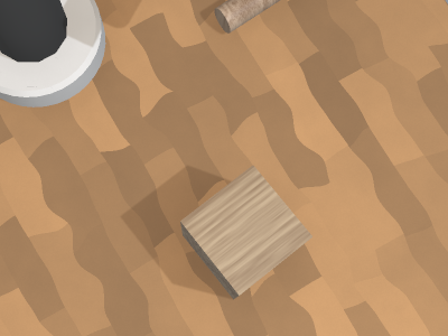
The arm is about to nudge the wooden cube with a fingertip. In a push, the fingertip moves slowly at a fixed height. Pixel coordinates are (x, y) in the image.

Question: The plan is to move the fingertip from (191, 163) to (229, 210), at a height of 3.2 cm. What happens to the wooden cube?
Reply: It slides along with almost no turn.
